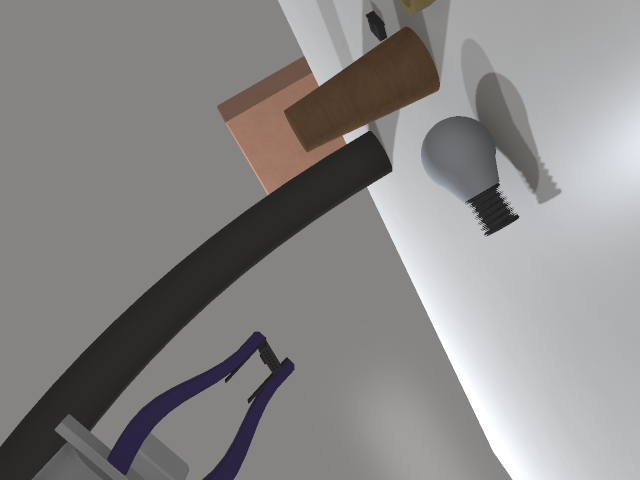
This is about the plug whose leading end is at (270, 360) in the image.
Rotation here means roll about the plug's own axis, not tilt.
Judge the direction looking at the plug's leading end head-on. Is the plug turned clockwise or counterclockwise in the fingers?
Clockwise
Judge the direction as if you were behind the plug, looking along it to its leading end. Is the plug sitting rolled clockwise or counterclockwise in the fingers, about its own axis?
Counterclockwise
